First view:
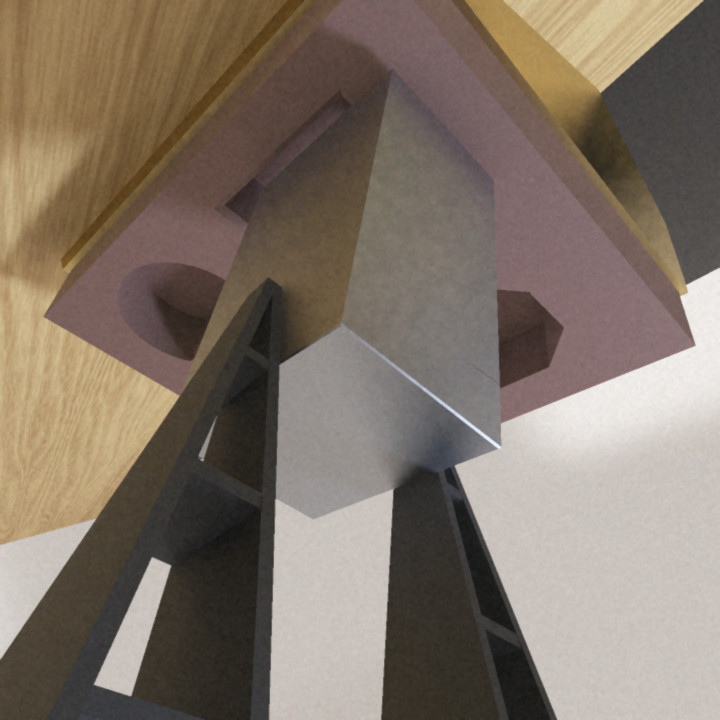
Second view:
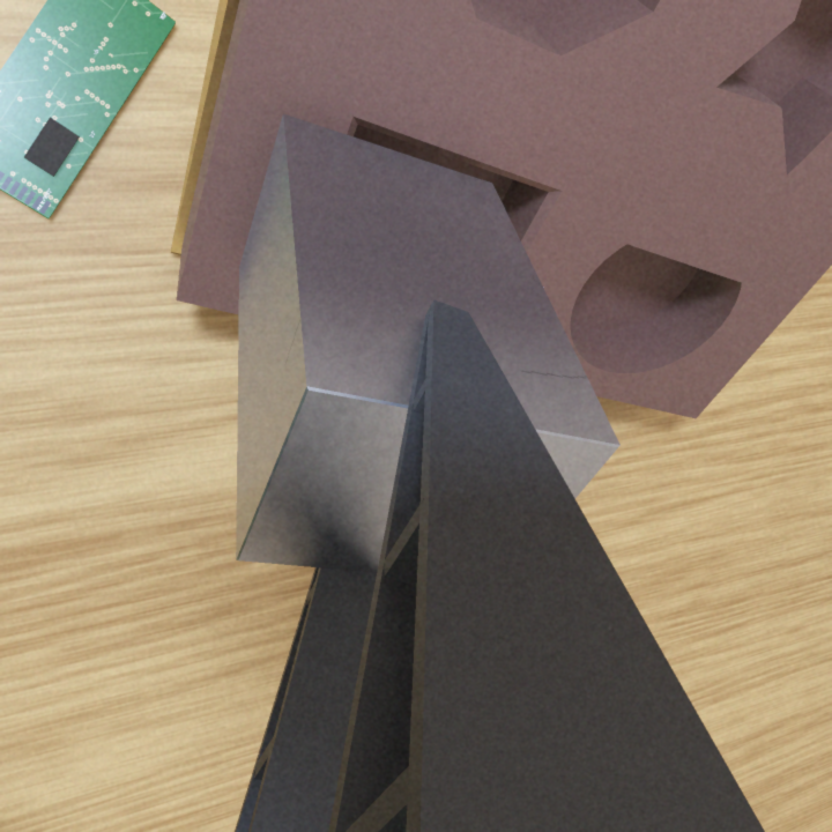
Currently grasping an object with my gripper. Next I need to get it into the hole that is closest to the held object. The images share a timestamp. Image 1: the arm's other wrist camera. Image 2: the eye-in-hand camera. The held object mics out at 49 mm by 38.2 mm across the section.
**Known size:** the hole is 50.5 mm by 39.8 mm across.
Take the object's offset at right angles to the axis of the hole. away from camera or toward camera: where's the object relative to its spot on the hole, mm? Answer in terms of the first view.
toward camera, 13.9 mm
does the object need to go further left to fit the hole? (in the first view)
yes
